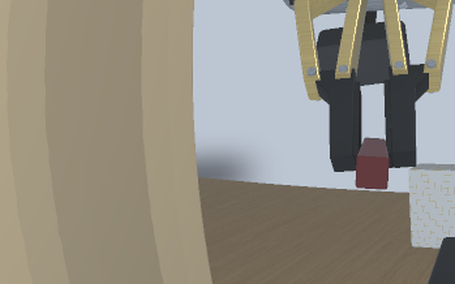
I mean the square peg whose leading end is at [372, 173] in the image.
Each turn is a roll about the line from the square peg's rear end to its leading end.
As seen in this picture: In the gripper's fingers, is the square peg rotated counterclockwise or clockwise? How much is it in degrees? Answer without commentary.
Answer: clockwise, 8°
